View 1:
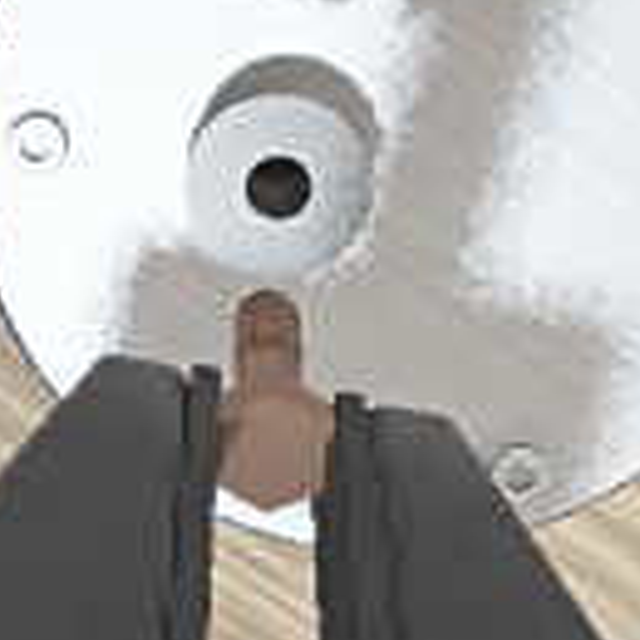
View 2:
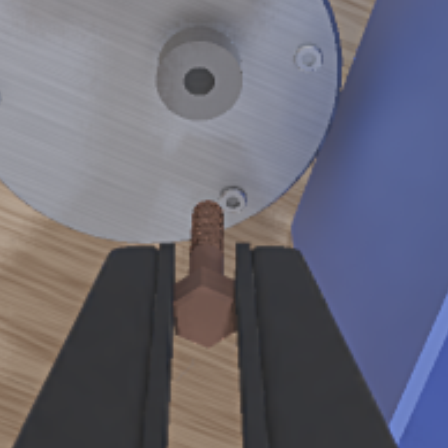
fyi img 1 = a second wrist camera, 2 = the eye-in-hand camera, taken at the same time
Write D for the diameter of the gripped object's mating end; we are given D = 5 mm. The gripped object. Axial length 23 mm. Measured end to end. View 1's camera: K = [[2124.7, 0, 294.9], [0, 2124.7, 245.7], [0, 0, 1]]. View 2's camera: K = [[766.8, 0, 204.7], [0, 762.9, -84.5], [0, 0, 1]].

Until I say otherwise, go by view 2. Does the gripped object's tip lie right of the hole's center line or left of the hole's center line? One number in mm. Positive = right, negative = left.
1.7
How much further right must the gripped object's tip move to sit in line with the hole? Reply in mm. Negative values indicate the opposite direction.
-1.7
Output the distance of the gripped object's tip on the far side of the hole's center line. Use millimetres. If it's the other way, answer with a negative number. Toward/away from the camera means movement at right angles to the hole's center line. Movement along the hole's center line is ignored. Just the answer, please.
1.9
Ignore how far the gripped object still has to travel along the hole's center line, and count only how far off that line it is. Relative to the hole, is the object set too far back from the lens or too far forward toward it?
Too far back from the lens, 1.9 mm.
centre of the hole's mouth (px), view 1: (278, 187)
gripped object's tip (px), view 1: (267, 317)
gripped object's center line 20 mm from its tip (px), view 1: (271, 435)
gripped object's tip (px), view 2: (208, 213)
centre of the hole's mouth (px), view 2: (199, 81)
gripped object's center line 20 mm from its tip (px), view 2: (205, 301)
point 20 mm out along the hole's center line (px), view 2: (198, 130)
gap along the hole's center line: 42.2 mm
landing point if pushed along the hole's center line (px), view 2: (207, 89)
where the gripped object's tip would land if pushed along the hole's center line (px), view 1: (264, 165)
